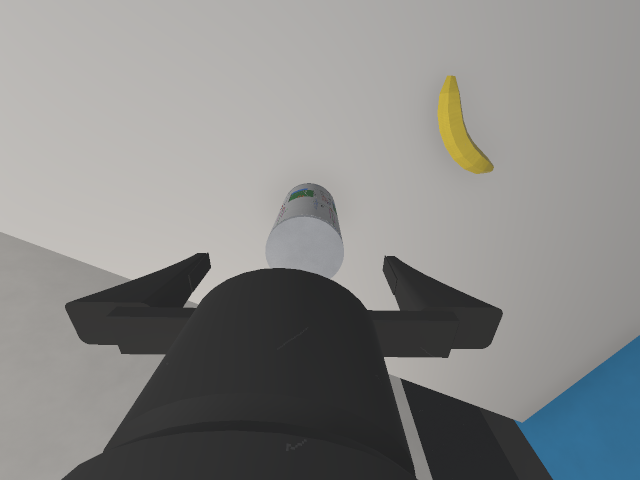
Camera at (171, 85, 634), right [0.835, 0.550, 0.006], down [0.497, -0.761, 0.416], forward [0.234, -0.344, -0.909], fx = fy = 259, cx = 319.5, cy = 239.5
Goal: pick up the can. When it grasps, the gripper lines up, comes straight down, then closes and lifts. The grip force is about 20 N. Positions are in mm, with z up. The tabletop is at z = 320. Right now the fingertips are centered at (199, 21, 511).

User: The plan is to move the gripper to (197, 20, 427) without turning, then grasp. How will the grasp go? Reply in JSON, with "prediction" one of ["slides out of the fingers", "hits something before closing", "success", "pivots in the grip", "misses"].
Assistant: {"prediction": "slides out of the fingers"}

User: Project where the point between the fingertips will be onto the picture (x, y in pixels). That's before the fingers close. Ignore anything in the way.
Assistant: (303, 211)

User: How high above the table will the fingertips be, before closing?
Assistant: 107 mm

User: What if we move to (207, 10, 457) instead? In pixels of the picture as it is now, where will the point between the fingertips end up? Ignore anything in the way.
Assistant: (305, 241)

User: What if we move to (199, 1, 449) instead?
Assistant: (290, 240)

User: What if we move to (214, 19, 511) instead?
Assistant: (319, 276)

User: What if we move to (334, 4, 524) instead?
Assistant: (462, 391)
